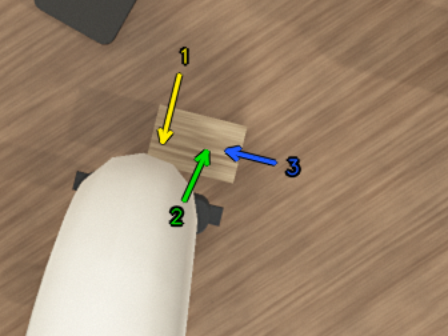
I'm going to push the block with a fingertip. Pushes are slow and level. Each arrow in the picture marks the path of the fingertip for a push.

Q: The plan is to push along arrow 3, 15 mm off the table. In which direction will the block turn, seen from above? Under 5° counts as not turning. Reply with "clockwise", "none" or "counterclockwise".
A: none
